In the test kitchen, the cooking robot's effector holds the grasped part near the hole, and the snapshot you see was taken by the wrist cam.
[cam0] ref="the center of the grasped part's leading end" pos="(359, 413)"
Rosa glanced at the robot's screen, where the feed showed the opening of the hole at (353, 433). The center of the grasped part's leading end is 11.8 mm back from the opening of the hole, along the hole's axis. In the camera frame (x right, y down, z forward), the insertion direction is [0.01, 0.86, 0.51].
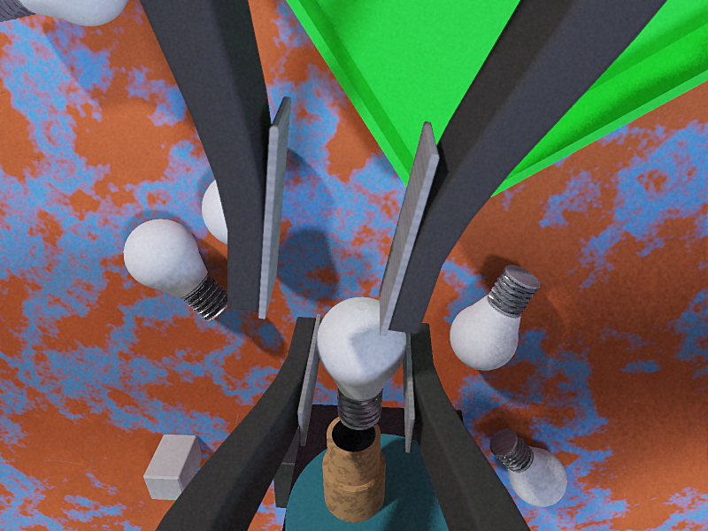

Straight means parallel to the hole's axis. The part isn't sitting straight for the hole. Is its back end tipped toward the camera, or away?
Toward

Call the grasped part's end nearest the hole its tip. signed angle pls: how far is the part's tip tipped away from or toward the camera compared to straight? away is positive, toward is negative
+2°

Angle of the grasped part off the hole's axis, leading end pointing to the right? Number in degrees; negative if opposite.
-1

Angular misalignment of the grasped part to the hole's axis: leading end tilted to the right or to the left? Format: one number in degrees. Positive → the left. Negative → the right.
1

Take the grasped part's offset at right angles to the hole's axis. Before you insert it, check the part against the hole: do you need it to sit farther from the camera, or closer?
Farther
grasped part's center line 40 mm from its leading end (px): (362, 313)
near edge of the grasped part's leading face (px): (359, 430)
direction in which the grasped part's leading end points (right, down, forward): [-0.01, 0.84, 0.54]
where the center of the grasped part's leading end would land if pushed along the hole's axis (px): (359, 438)
